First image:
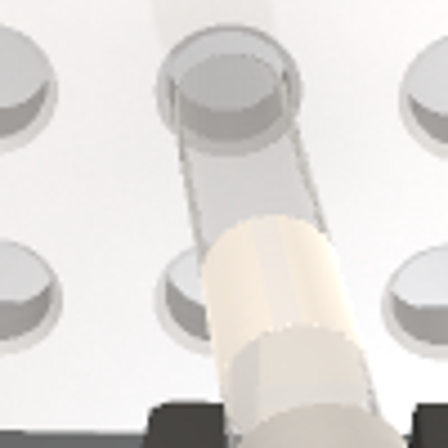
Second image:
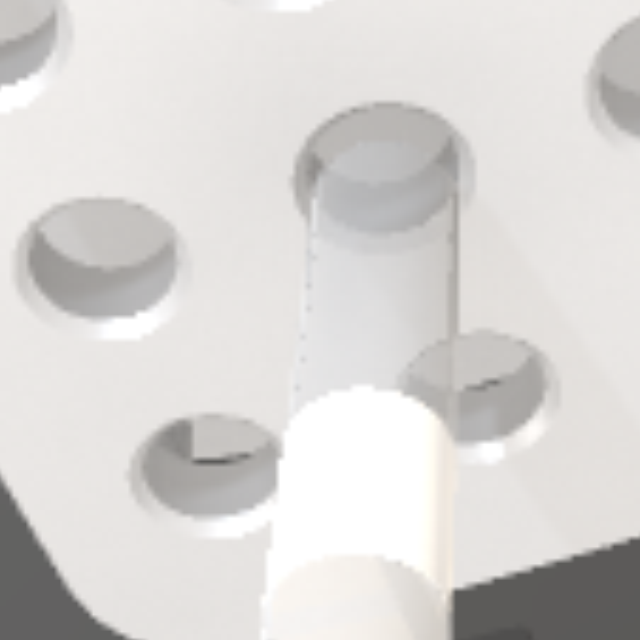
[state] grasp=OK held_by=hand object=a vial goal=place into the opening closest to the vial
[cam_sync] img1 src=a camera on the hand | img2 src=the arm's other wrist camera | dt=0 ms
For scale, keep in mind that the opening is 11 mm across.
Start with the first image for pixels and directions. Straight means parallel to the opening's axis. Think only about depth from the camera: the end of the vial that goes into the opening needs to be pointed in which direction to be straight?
Away from the camera

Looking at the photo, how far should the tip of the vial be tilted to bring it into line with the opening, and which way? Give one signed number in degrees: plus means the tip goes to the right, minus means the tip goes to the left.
5°

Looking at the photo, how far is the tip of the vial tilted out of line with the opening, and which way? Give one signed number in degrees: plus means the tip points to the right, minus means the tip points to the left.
-5°

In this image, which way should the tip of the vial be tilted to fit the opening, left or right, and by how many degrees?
Right, 5 degrees
